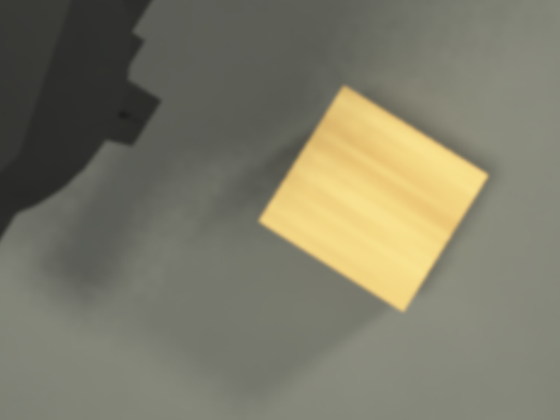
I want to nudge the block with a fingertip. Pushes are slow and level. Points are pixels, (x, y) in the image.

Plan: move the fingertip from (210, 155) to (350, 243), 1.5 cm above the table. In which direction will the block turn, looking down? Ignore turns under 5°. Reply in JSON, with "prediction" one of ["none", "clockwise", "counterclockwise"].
{"prediction": "counterclockwise"}
